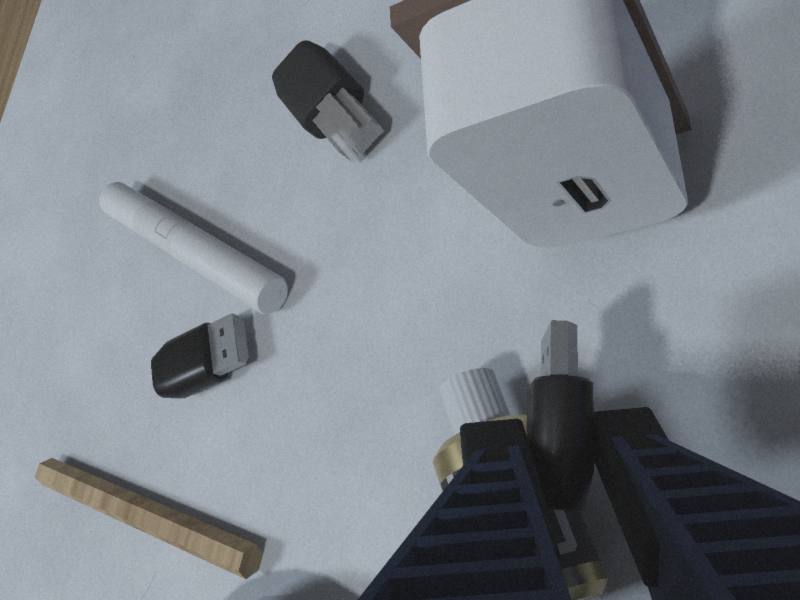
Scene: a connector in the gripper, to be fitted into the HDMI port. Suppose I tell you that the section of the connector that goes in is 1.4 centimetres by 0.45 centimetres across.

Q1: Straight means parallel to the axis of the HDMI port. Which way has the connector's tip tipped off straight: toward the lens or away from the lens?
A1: Toward the lens, by 2°.
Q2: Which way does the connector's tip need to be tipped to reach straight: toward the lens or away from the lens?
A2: Away from the lens, by 2°.
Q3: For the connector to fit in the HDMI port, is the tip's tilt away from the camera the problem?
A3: No
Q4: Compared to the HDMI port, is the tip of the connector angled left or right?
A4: Right.
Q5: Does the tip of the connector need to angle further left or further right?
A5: Further left
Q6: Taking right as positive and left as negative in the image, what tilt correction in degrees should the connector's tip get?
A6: -7°
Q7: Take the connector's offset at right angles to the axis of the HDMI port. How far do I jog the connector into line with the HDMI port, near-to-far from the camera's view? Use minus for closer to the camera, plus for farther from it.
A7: +2.3 mm
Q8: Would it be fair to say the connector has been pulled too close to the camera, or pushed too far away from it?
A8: pulled
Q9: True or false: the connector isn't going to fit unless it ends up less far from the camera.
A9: False
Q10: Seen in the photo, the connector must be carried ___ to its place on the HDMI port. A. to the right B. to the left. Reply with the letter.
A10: A
